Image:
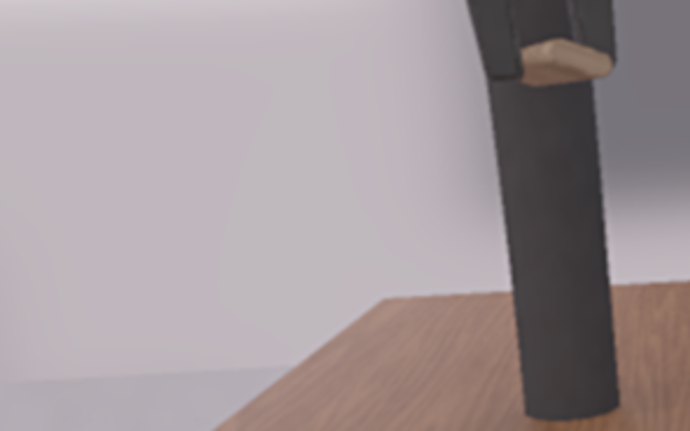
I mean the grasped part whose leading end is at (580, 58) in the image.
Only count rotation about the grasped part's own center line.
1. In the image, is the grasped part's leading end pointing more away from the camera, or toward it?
toward
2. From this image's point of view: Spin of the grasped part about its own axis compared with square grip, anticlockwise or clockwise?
clockwise
